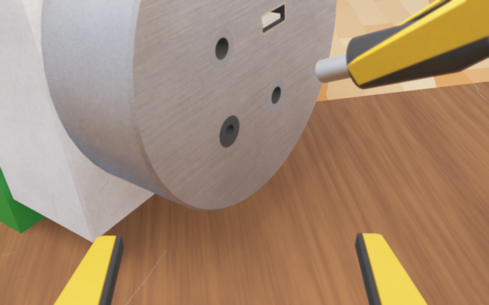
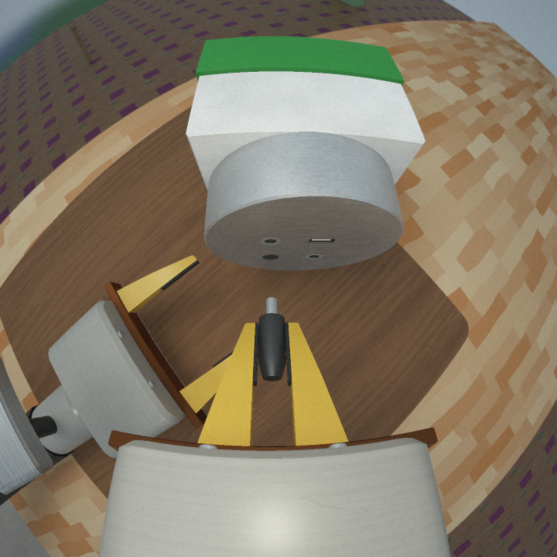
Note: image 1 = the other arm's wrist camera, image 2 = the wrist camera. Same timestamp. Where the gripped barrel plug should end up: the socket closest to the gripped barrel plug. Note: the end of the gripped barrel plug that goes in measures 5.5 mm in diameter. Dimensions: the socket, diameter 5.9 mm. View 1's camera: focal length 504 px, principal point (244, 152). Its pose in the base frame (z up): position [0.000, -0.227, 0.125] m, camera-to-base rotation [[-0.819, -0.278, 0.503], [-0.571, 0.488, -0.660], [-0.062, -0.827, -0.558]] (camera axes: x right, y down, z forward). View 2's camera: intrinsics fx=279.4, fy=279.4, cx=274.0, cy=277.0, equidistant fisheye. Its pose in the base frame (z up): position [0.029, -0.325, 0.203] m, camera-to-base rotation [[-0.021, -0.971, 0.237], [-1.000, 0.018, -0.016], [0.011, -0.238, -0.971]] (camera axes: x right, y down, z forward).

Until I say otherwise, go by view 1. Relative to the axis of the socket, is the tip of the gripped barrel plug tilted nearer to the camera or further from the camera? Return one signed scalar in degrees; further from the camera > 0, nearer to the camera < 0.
12
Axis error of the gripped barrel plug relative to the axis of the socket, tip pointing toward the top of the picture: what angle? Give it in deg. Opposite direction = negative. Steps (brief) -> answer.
Tip at (319, 72)
10 mm back along its center line: (356, 64)
If it were straight, that would be at (359, 81)
The difference has a component of 16.0 px toward the top of the picture
At about 4.55 px/mm, that's 16.0 / 4.55 = 3.5 mm
Its rear end leans asin(3.5 / 10) = 20° that way, so its tip points toward the bottom of the picture
=> -20
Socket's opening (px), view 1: (221, 48)
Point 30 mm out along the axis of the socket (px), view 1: (324, 71)
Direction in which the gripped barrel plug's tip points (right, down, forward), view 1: [-0.72, 0.07, 0.69]
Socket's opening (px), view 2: (270, 241)
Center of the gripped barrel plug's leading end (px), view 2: (271, 299)
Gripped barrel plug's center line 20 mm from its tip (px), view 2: (271, 337)
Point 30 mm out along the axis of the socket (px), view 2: (271, 301)
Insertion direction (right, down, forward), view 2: [-0.02, -0.97, 0.24]
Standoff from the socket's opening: 28.8 mm
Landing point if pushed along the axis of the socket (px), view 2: (270, 241)
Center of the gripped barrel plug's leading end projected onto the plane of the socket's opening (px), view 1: (222, 50)
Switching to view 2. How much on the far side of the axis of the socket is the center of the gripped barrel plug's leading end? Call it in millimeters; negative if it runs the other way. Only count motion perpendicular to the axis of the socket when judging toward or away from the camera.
0.6
